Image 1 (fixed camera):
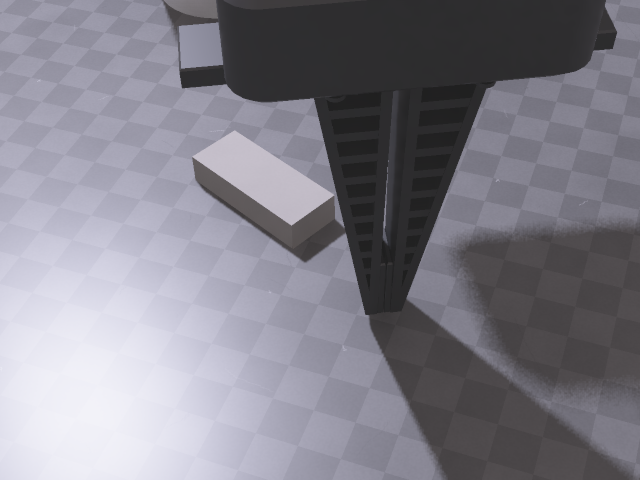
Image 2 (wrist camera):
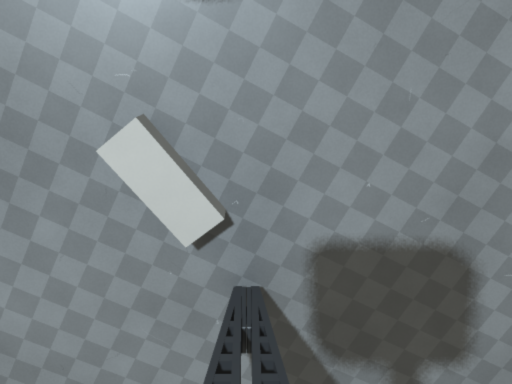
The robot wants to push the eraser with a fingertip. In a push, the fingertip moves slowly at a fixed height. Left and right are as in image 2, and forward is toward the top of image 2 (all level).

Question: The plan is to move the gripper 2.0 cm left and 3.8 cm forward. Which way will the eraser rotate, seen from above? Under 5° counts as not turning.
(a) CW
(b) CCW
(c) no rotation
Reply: c

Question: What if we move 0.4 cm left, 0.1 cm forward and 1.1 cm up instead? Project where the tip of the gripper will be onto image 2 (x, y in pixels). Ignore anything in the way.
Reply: [236, 311]

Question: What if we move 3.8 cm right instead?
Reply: [330, 297]

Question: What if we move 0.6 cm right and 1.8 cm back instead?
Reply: [260, 330]
